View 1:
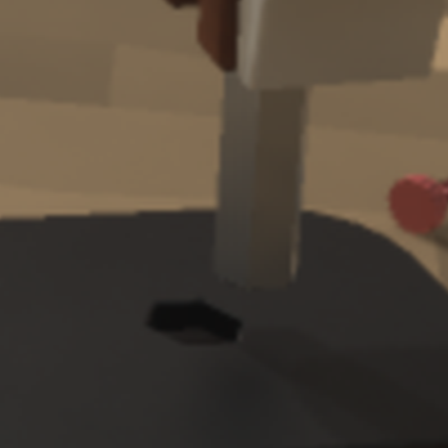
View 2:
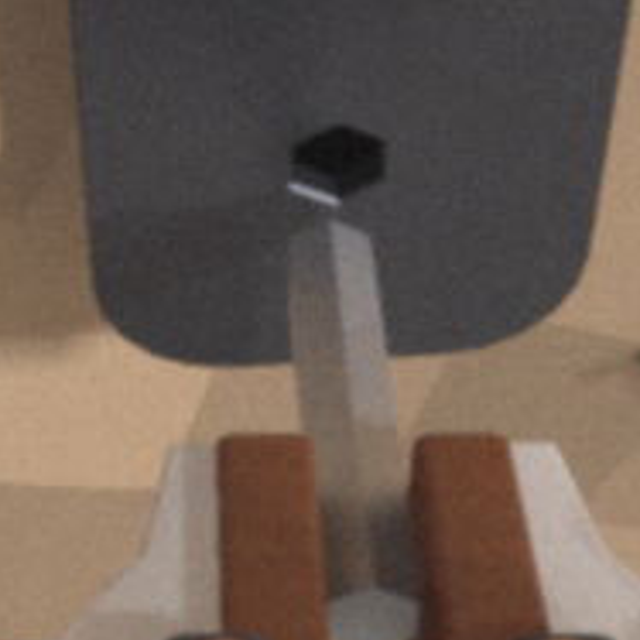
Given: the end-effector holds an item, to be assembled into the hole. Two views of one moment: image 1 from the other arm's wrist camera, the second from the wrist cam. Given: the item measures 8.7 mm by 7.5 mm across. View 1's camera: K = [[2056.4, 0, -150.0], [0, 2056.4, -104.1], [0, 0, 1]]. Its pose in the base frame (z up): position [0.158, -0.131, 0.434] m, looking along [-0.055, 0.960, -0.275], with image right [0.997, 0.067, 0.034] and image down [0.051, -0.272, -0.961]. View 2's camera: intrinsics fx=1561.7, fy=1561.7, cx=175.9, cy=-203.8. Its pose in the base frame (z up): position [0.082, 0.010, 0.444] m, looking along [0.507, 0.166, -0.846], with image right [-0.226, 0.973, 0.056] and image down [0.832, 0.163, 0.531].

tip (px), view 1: (254, 271)
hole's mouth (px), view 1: (195, 321)
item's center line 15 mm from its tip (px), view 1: (264, 133)
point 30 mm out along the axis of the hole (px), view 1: (220, 36)
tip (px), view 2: (327, 251)
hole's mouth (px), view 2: (338, 164)
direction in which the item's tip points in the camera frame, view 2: [0.00, -0.49, 0.87]
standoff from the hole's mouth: 6.0 mm
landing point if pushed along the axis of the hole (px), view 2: (318, 202)
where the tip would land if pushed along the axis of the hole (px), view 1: (249, 327)
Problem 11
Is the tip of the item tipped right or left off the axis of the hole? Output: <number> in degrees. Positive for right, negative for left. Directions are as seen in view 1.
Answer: +1
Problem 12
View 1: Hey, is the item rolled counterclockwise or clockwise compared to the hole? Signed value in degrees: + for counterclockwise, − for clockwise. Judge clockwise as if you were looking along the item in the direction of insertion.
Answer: -2
